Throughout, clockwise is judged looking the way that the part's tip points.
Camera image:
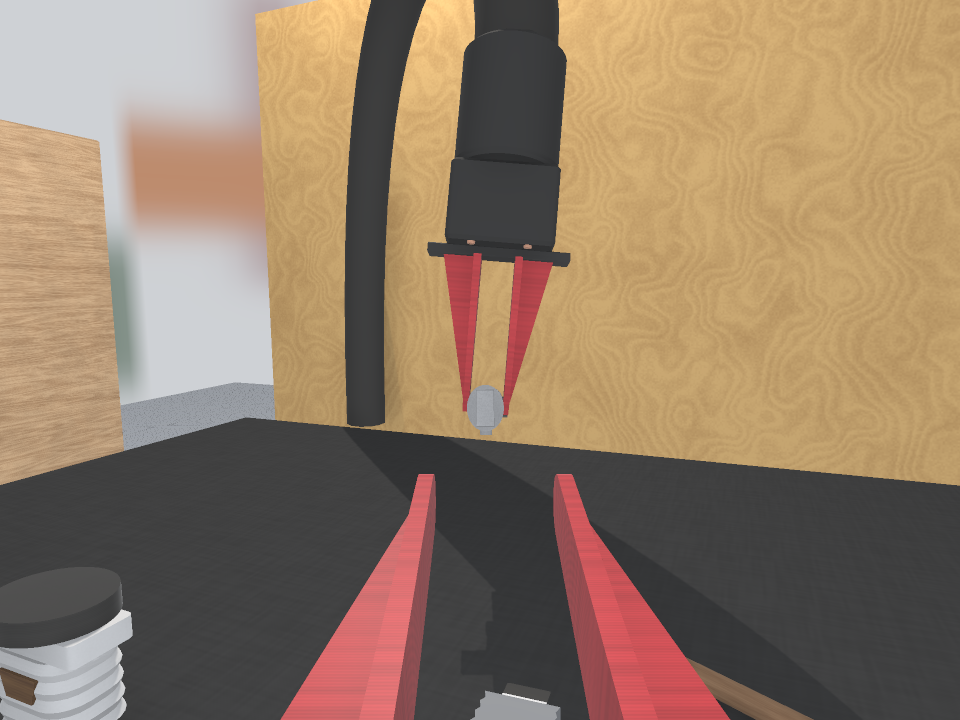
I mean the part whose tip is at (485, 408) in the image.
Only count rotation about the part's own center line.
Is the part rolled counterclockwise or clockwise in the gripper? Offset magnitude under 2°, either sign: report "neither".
clockwise
